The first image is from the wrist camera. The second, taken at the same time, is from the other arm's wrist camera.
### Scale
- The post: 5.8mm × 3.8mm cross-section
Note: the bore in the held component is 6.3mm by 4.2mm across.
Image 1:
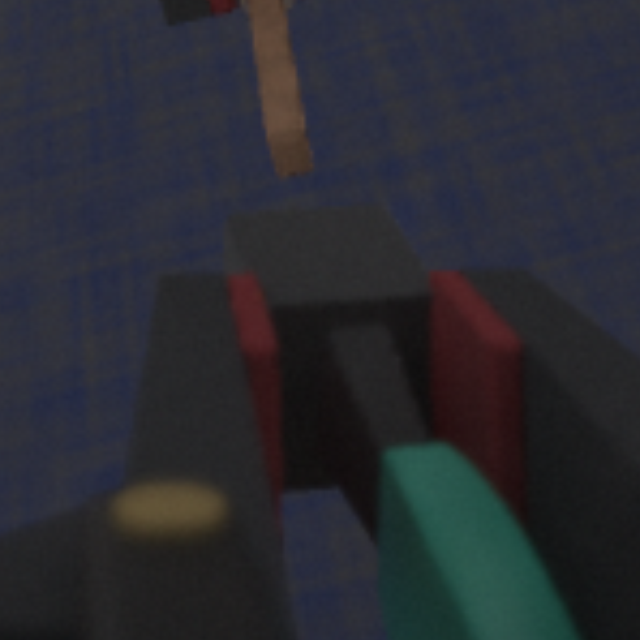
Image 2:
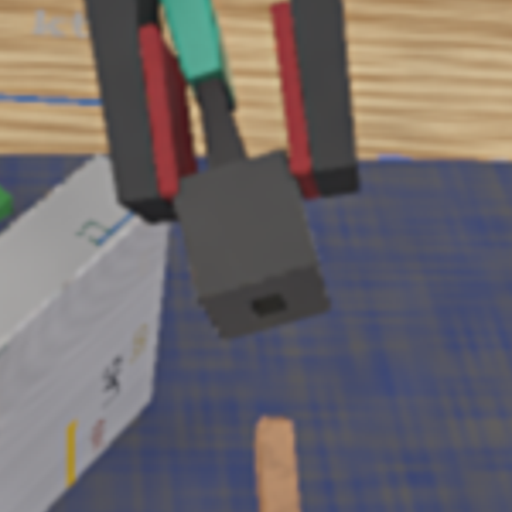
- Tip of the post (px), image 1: (291, 158)
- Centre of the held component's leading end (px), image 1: (304, 292)
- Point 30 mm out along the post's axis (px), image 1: (327, 389)
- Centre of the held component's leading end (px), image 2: (267, 305)
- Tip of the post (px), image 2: (272, 426)
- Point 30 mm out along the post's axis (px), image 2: (255, 219)
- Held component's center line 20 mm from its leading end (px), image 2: (231, 166)
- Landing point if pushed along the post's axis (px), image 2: (278, 431)
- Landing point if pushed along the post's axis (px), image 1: (285, 169)
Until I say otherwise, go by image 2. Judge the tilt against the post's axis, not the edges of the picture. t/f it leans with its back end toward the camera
true
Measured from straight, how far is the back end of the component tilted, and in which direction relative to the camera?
12°, toward the camera
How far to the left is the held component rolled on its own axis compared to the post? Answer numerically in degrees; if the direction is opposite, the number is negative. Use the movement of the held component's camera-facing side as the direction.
15
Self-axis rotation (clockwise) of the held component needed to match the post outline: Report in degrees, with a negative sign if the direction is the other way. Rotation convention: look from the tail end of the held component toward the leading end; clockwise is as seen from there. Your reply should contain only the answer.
-15
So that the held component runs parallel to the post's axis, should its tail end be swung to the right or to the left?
Right
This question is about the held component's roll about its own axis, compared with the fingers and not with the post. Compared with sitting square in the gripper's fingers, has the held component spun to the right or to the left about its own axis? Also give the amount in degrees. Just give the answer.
1° left
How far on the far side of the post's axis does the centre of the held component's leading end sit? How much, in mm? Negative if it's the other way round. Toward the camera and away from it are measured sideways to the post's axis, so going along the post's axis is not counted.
1
